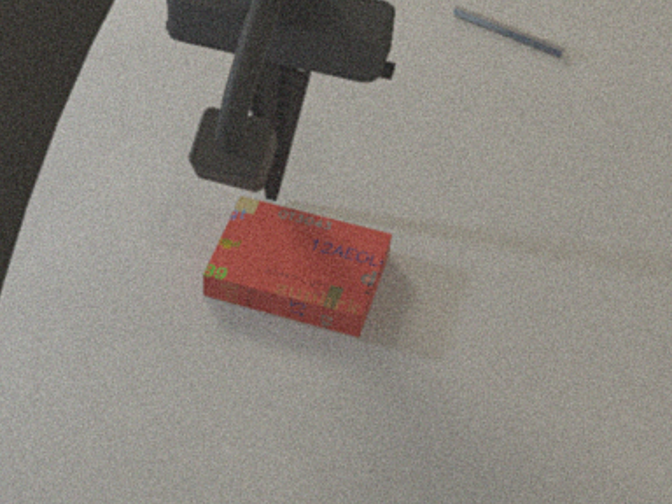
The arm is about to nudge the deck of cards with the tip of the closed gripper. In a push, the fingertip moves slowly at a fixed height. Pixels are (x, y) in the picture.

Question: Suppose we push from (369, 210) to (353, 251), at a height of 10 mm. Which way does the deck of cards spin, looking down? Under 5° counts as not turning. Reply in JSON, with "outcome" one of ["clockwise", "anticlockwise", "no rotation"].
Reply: {"outcome": "clockwise"}

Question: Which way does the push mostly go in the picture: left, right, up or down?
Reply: down
